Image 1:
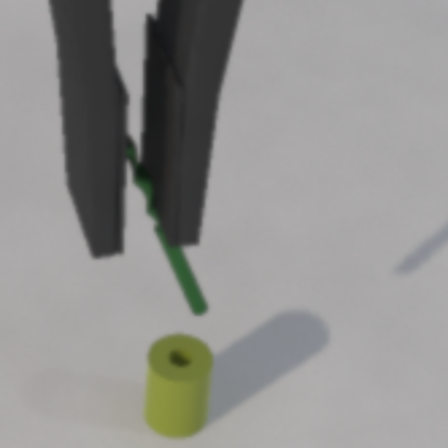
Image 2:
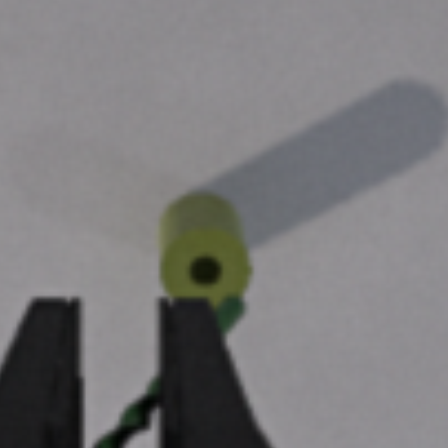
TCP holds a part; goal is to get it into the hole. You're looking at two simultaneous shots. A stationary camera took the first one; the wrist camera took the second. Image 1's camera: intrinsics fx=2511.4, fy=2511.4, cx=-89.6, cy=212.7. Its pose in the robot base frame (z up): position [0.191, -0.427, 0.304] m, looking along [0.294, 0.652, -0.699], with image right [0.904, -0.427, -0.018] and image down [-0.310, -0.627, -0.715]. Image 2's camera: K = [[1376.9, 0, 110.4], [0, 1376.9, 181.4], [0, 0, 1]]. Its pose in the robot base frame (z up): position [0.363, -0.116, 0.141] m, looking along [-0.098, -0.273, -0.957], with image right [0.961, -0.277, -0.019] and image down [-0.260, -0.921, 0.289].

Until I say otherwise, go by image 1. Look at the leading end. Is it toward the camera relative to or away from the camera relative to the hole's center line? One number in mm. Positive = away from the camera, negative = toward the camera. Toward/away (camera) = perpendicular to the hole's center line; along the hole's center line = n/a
0.9
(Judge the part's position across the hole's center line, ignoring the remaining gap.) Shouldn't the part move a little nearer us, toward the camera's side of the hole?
Yes
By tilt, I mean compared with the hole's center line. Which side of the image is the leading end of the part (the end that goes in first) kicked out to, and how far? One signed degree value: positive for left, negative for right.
-19.5°
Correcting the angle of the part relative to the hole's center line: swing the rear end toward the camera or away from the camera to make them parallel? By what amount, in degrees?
Away, 5.0 degrees
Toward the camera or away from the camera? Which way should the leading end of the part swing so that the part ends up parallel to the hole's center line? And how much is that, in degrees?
Toward, 5.0 degrees
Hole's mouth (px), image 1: (180, 357)
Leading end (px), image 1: (200, 310)
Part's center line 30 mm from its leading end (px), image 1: (148, 196)
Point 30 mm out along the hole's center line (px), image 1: (190, 236)
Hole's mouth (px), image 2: (205, 271)
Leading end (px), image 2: (234, 305)
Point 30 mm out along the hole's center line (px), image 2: (219, 372)
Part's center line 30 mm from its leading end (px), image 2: (148, 407)
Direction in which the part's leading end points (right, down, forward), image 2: [0.36, -0.25, 0.90]
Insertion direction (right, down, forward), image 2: [0.02, -0.29, 0.96]
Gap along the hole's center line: 11.5 mm
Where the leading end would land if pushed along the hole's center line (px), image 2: (228, 271)
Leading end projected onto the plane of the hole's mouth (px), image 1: (196, 355)
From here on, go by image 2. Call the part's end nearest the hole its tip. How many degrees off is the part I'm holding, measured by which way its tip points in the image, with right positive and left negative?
19.5°
